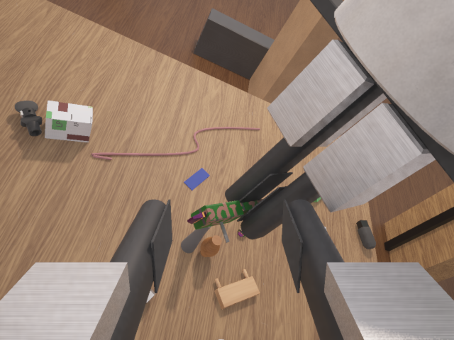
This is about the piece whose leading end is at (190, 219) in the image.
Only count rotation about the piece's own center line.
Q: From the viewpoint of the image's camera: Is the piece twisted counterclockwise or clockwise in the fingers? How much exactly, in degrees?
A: clockwise, 8.3 degrees
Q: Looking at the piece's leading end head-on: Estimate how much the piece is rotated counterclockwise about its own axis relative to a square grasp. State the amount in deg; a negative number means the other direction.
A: -8.3
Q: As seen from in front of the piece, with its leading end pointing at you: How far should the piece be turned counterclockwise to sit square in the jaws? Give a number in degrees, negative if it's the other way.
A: 8.3
